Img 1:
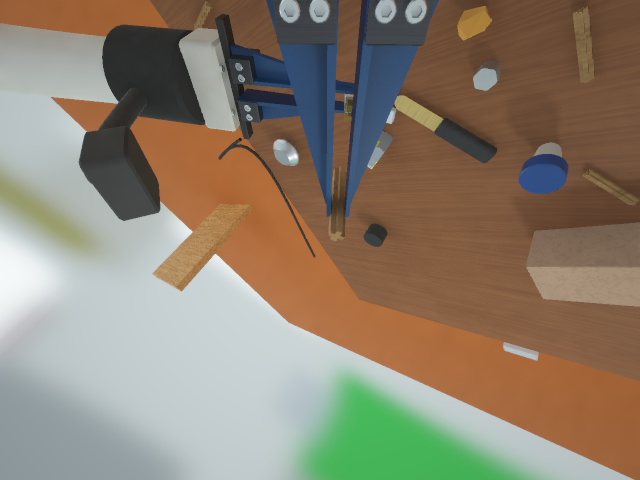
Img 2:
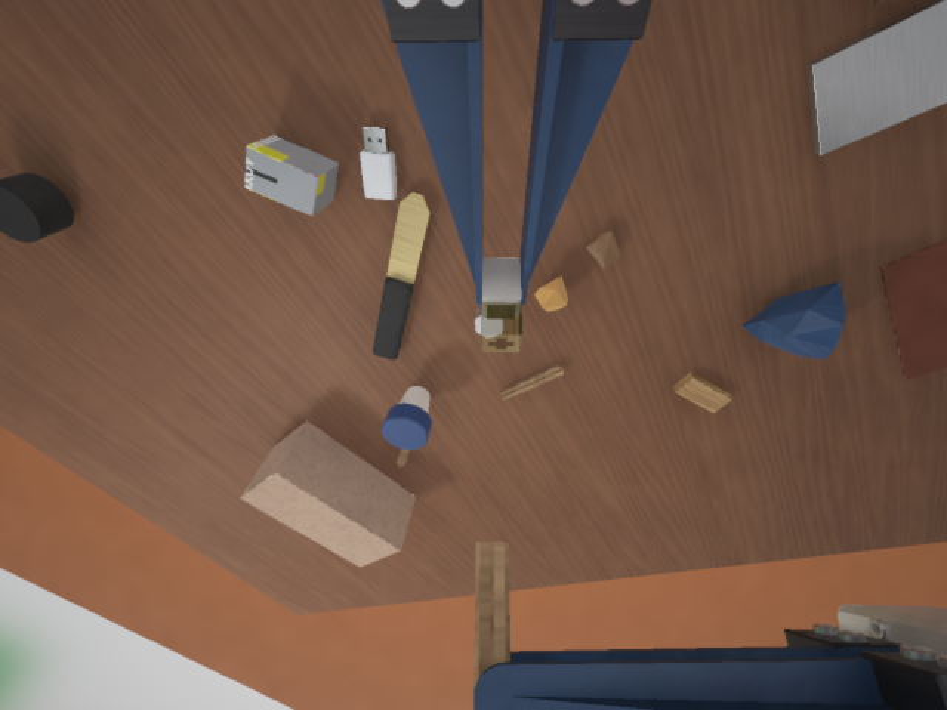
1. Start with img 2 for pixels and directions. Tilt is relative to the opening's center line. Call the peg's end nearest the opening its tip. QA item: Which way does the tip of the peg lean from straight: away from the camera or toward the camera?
The tip leans 2° away from the camera.

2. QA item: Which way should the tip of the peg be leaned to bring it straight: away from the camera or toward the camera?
The tip should be leaned 2° toward the camera.

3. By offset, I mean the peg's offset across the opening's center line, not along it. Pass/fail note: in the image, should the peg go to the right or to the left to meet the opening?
To the right

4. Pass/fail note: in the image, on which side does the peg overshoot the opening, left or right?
Left

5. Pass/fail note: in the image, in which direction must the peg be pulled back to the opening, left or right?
Right

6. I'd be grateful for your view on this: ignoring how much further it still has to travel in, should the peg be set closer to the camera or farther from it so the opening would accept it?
farther

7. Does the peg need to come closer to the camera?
No.

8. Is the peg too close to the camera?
Yes.
